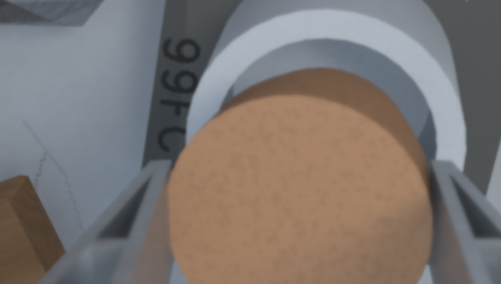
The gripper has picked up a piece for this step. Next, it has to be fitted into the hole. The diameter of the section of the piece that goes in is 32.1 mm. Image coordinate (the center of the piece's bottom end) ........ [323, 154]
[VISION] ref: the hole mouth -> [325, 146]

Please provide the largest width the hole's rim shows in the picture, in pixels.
223

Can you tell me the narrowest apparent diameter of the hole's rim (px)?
207

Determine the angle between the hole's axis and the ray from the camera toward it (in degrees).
21

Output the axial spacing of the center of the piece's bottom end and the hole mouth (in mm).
2.9

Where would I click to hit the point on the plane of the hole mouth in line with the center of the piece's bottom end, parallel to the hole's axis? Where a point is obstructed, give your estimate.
[324, 147]

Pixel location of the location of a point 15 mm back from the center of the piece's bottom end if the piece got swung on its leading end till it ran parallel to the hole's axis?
[318, 194]

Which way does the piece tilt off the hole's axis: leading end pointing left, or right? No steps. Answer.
right

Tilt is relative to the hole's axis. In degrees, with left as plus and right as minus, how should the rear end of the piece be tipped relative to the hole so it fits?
-5°

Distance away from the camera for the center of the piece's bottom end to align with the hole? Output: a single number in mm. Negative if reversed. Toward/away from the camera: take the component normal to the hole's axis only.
-0.2
